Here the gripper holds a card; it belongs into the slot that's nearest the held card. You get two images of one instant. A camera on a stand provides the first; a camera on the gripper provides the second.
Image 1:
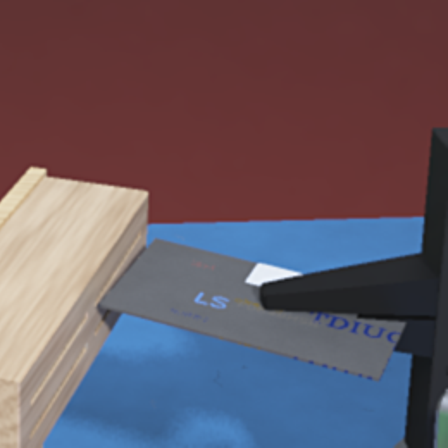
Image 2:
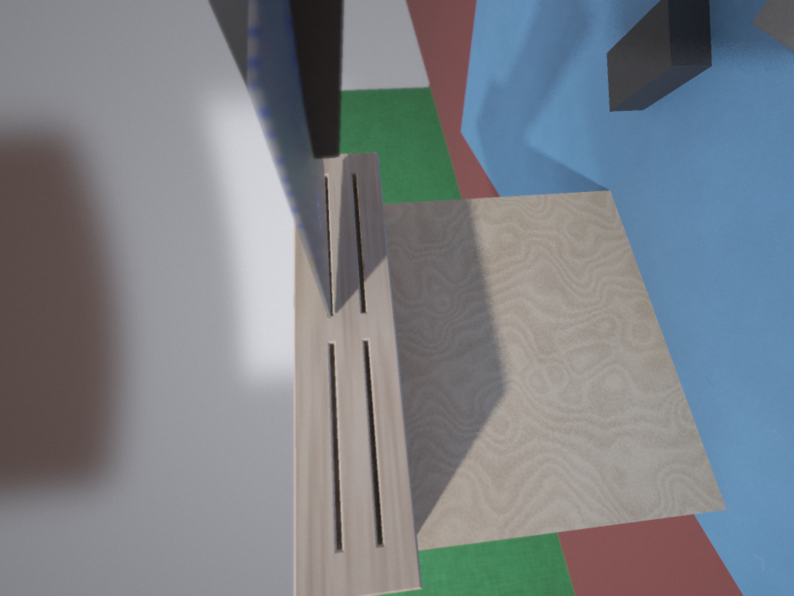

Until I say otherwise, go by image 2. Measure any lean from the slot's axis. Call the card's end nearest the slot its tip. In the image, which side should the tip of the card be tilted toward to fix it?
Right
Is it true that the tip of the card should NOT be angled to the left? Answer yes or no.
yes
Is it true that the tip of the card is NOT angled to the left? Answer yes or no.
no
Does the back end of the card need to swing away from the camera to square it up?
Yes
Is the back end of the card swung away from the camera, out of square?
No
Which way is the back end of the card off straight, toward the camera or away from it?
Toward the camera, by 5°.
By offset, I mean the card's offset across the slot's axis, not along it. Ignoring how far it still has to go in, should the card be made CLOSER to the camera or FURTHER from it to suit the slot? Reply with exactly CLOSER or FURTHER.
FURTHER
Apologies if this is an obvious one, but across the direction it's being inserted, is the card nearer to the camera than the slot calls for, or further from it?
nearer
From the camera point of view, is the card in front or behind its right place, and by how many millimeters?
In front, 1.9 mm
